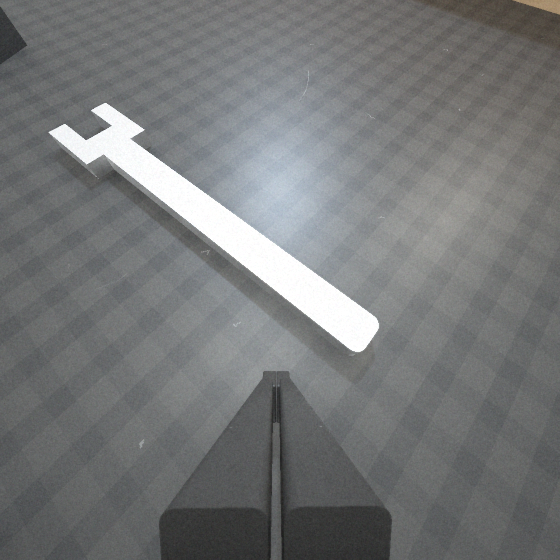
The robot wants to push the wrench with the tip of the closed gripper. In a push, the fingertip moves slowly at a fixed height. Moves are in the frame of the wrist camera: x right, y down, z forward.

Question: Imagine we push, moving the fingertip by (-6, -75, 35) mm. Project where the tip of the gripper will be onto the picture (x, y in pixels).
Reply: (268, 253)

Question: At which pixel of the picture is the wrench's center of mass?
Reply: (183, 201)

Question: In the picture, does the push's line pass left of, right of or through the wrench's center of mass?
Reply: Right of it

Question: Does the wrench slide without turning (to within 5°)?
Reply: No

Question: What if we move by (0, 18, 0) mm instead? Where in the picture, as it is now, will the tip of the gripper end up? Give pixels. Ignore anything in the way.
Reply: (276, 421)

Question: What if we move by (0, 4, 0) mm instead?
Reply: (276, 395)
